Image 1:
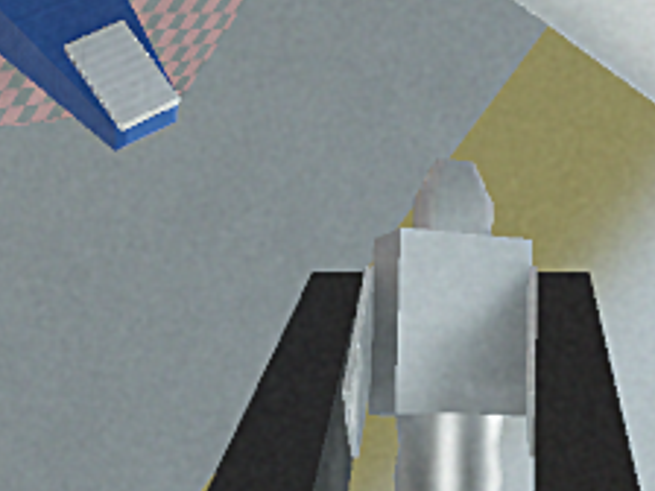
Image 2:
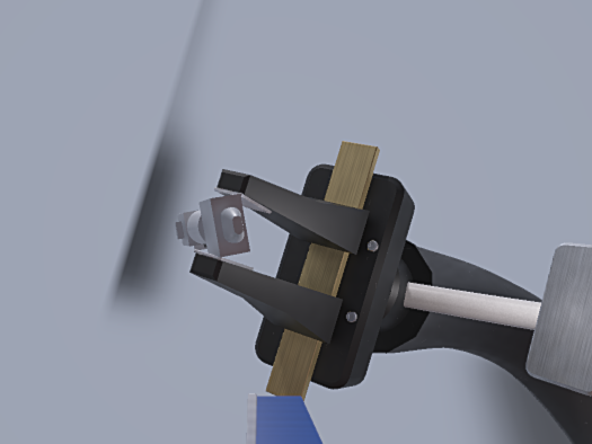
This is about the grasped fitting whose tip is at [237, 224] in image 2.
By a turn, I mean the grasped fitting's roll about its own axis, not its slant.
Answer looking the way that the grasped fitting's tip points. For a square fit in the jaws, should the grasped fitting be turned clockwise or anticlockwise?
anticlockwise
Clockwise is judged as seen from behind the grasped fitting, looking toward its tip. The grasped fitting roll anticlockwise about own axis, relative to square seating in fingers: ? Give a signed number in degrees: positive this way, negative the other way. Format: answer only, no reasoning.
-28.1
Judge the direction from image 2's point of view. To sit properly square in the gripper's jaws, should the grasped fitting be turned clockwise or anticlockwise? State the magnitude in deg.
clockwise, 28.1 degrees
